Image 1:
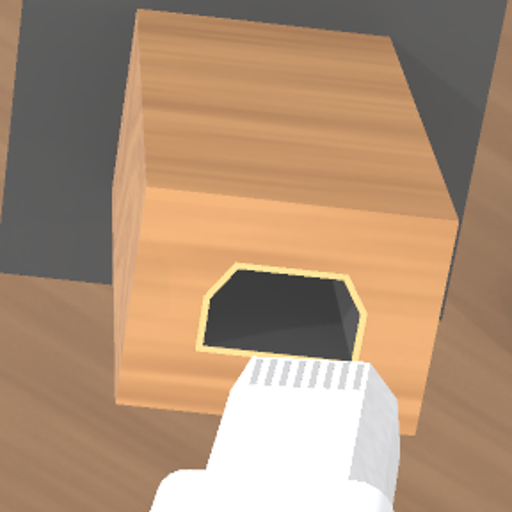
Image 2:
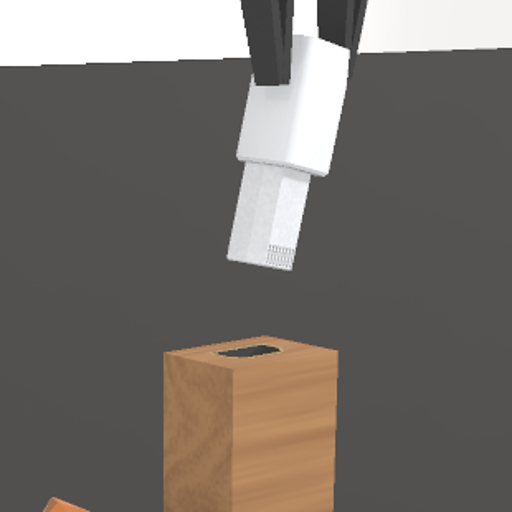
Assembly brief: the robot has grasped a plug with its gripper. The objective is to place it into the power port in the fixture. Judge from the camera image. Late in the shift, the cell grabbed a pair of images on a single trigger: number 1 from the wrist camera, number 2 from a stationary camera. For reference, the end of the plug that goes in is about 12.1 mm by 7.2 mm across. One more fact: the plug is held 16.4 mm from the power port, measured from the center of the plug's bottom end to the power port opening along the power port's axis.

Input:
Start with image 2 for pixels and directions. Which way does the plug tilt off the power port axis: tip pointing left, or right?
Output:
left
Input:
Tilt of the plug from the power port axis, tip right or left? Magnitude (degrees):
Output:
left, 11°
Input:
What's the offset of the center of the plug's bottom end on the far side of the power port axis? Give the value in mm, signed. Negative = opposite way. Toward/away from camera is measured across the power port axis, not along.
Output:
-2.4
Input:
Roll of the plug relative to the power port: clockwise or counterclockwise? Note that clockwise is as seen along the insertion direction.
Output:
counterclockwise
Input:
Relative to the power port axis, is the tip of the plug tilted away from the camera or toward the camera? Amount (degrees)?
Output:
toward, 9°
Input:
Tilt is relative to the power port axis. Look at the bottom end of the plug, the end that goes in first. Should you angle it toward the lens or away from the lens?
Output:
away
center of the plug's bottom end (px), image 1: (314,402)
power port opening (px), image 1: (283,314)
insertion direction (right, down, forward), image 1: [0.01, -0.31, 0.95]
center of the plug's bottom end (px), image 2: (261,265)
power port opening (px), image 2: (250,351)
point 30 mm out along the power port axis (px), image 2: (252,188)
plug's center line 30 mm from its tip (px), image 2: (295,98)
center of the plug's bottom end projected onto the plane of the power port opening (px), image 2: (260,354)
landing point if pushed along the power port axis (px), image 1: (291,282)
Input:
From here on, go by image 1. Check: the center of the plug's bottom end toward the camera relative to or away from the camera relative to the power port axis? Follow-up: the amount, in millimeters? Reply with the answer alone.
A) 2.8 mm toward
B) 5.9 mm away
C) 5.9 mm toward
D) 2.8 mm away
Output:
A
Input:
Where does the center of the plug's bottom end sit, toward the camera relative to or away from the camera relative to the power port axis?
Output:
toward
